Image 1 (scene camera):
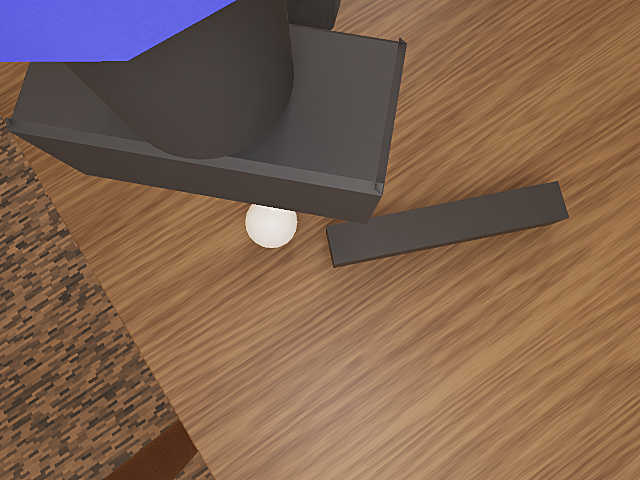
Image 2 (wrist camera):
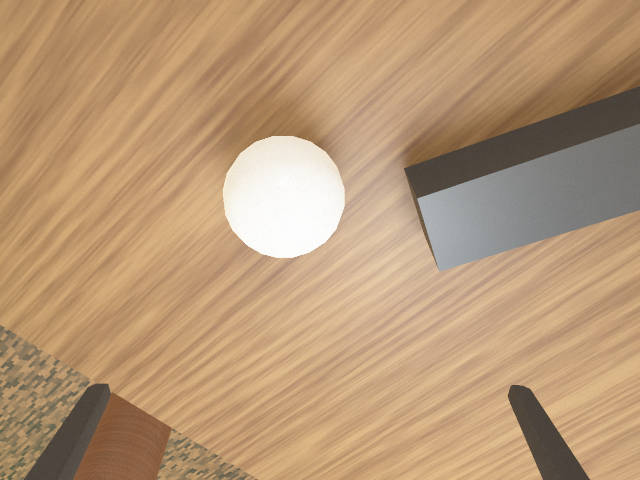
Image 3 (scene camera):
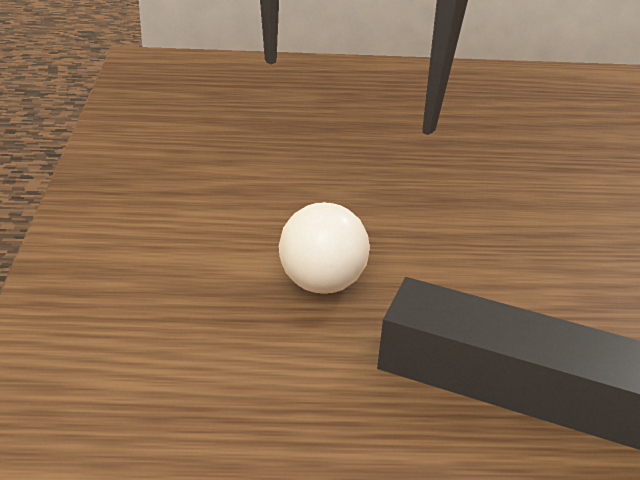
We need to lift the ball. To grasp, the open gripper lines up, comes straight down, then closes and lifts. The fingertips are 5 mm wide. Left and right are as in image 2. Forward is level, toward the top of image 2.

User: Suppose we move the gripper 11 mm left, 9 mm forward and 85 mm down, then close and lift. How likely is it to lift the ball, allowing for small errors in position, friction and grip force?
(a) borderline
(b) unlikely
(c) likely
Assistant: a

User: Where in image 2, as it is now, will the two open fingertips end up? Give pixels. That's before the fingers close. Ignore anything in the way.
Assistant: [160, 194] and [402, 196]

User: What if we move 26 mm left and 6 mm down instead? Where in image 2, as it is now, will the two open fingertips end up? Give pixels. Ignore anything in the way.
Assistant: [8, 371] and [392, 373]

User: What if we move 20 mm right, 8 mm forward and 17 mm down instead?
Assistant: [211, 311] and [572, 314]
